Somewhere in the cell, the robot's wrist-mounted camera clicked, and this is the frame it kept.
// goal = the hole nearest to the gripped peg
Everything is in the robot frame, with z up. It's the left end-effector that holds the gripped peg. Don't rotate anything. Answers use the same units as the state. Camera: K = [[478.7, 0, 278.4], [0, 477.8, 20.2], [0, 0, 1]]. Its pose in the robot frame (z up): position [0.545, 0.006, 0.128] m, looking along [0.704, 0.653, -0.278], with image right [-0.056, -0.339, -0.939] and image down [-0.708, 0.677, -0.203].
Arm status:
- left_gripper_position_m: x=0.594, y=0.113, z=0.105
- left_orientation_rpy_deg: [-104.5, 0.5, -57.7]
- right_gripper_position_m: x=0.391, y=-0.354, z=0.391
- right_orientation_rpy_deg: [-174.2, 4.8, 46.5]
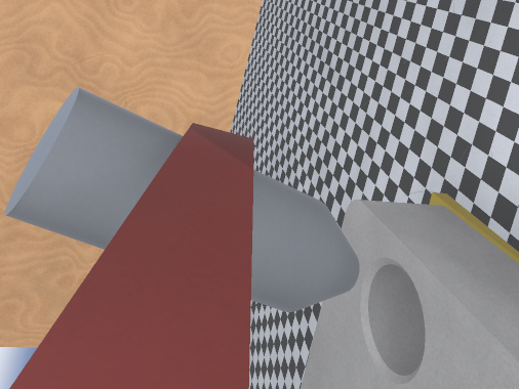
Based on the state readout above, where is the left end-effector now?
x=0.594, y=0.113, z=0.105

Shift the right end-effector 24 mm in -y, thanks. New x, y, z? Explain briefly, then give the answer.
Now at x=0.391, y=-0.354, z=0.391
Move by x=0.000, y=-0.024, z=0.000
x: 0.391 + 0.000 = 0.391
y: -0.354 - 0.024 = -0.378
z: 0.391 + 0.000 = 0.391
Final answer: x=0.391, y=-0.378, z=0.391

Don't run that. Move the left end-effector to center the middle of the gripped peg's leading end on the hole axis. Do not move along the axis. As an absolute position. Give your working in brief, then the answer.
Now at x=0.594, y=0.113, z=0.105
Move by x=-0.007, y=0.019, z=0.001
x: 0.594 - 0.007 = 0.587
y: 0.113 + 0.019 = 0.132
z: 0.105 + 0.001 = 0.106
Final answer: x=0.587, y=0.132, z=0.106
